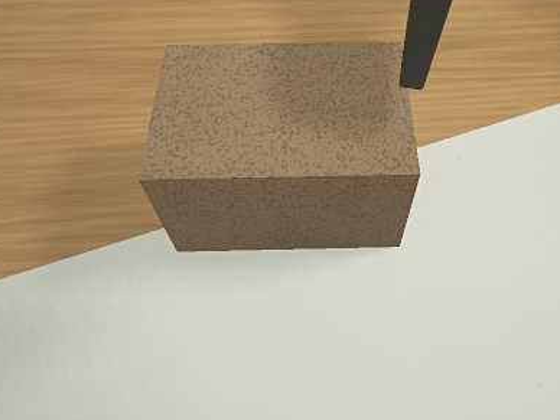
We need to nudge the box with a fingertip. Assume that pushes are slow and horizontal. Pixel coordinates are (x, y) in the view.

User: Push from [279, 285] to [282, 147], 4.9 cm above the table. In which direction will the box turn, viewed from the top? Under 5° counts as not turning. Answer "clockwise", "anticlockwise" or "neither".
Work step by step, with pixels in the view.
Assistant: In the view, it goes mostly up.
The center of mass is at [286, 149]. Projected to the push's height, it's at [283, 117].
The push's line passes through the center of mass.
Pushing up, through the center of mass, slides it with almost no turn.
Answer: neither
